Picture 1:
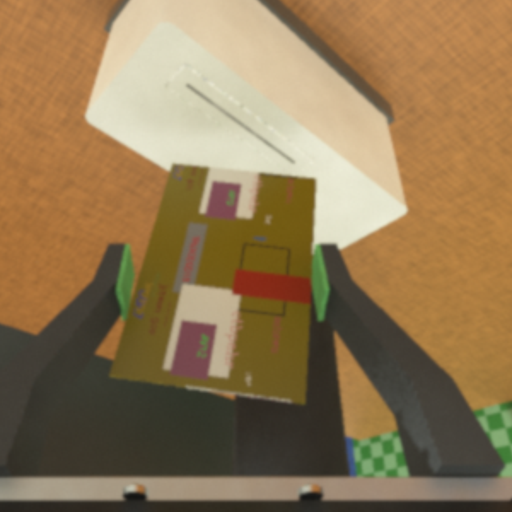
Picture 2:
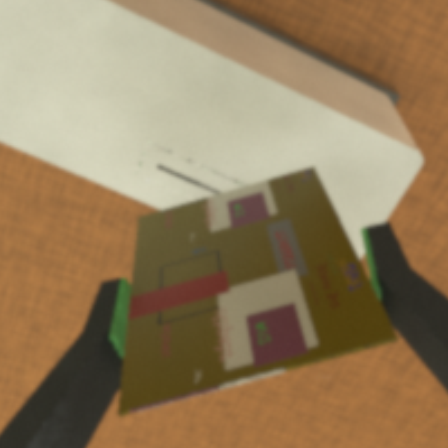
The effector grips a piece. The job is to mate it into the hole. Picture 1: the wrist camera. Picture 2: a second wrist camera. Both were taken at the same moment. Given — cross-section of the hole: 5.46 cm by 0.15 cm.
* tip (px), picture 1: (243, 171)
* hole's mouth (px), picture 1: (244, 126)
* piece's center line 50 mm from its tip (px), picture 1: (224, 281)
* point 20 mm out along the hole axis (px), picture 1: (243, 164)
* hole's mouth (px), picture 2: (236, 200)
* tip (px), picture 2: (226, 192)
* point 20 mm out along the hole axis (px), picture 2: (234, 229)
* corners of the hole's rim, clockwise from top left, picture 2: (160, 165), (310, 230), (308, 234), (158, 169)
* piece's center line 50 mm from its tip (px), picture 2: (240, 279)
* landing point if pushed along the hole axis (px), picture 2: (227, 174)
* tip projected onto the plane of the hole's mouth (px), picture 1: (244, 145)

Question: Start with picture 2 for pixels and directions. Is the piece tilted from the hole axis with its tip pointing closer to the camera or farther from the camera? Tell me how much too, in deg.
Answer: farther, 1°

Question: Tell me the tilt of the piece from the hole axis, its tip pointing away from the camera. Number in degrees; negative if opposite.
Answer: +1

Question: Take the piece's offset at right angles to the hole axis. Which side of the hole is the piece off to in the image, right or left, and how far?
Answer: Left, 3.4 mm

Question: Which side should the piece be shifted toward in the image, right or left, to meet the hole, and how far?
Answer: Right, 3.4 mm

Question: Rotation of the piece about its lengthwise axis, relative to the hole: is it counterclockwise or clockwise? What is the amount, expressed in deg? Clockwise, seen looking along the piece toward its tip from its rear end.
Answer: counterclockwise, 41°

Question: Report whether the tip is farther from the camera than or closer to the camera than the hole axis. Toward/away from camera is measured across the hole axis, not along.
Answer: closer

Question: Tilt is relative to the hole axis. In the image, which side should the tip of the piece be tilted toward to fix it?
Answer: Right

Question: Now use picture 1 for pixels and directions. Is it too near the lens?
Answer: No

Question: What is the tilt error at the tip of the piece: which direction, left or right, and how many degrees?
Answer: Right, 6°
